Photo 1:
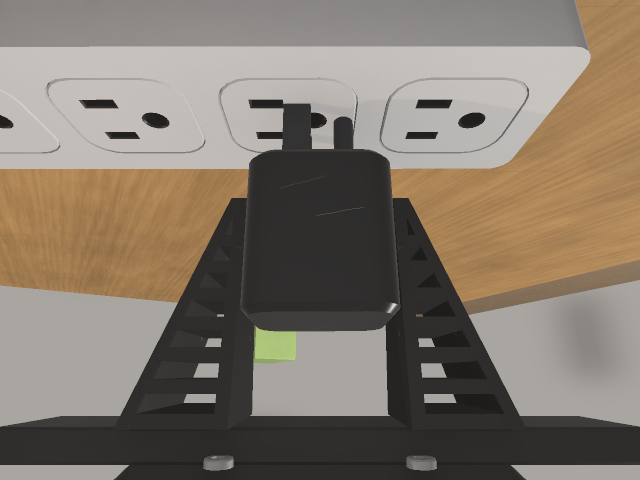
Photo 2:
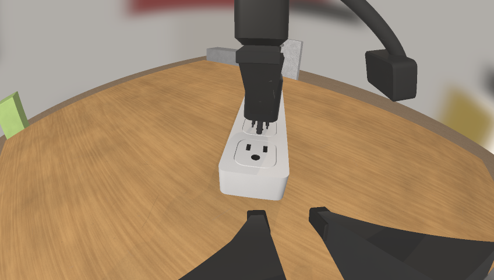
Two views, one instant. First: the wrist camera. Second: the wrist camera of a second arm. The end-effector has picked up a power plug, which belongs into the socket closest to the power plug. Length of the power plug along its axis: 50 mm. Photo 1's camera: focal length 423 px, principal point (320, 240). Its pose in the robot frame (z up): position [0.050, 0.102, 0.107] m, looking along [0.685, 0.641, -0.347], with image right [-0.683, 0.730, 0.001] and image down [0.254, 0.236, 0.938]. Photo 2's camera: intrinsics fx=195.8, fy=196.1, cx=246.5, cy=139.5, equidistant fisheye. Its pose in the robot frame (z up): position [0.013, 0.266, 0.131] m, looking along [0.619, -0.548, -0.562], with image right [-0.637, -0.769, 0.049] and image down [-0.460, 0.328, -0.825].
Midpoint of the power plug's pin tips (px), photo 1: (319, 121)
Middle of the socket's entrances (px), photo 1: (290, 120)
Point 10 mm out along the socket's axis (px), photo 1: (289, 155)
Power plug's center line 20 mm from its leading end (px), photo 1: (319, 193)
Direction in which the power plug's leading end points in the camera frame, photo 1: [-0.01, -0.94, 0.35]
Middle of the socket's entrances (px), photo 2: (260, 125)
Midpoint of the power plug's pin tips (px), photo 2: (259, 129)
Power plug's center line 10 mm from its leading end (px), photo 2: (260, 119)
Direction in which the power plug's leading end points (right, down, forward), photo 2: [-0.05, 0.82, 0.57]
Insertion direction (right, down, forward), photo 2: [-0.05, 0.83, 0.56]
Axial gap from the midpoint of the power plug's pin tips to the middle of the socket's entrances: 0.2 mm
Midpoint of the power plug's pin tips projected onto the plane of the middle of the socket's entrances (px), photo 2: (259, 129)
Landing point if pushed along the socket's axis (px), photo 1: (319, 120)
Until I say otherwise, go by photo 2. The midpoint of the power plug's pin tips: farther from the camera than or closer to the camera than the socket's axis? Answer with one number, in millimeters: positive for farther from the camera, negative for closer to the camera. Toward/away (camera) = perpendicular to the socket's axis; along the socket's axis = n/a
-7.2
